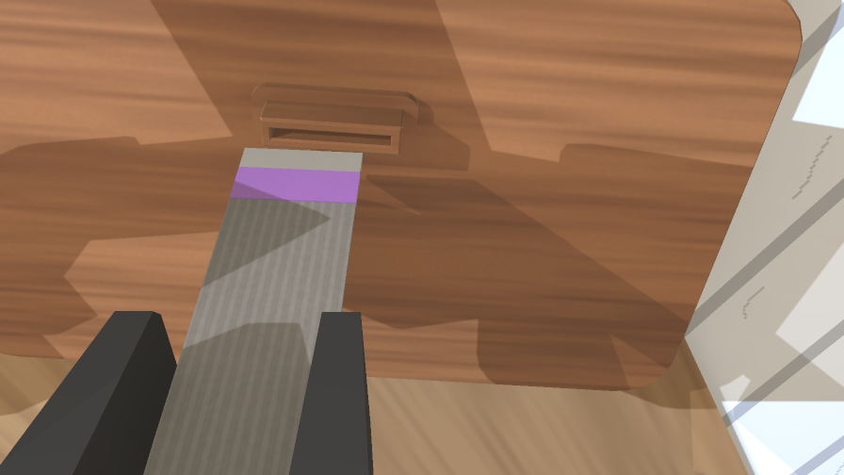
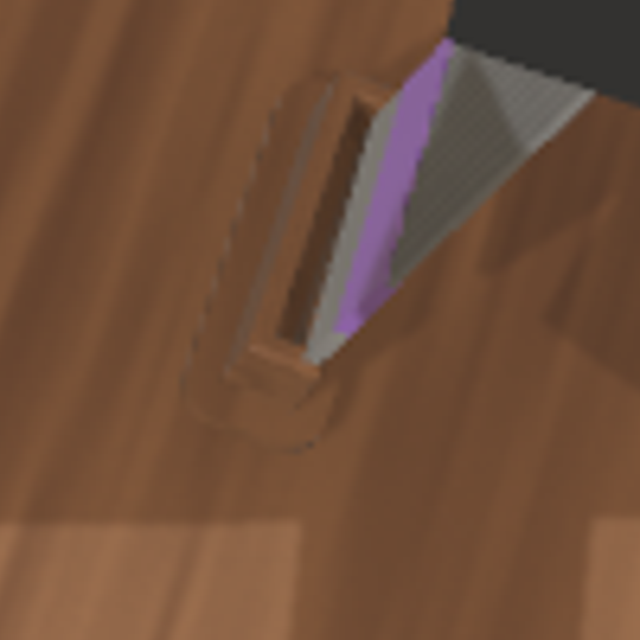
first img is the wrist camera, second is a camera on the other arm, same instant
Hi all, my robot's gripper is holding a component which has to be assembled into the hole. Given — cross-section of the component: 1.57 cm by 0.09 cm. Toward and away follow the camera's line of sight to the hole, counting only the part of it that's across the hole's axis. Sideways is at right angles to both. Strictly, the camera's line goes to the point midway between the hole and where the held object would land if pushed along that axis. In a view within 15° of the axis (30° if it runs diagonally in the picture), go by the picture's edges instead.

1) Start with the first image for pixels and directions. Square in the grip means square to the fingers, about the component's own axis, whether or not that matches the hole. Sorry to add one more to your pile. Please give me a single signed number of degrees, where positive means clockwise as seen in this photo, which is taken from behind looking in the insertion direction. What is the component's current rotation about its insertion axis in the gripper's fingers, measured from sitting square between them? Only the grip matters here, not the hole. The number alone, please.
3

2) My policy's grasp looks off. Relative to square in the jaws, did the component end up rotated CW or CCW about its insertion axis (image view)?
CW

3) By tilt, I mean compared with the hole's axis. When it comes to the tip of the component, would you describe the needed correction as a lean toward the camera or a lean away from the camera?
Away

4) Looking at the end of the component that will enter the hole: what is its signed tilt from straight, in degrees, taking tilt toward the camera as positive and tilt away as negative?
4°

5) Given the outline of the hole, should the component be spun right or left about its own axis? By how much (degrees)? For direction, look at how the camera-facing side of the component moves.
Right, 2 degrees

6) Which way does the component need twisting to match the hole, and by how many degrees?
Clockwise, 2°

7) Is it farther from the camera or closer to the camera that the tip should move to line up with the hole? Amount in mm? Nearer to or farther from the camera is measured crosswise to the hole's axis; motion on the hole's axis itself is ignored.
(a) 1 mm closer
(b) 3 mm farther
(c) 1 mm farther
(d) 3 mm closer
a
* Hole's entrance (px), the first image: [331, 138]
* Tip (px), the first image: [304, 153]
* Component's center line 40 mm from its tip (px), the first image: [246, 407]
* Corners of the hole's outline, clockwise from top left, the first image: [270, 129], [391, 137], [390, 146], [271, 138]
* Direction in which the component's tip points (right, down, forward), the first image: [0.03, -0.69, 0.72]
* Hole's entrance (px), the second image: [333, 218]
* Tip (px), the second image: [346, 241]
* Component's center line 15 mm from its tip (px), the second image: [469, 113]
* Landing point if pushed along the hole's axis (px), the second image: [324, 269]
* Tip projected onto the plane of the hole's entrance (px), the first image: [307, 139]
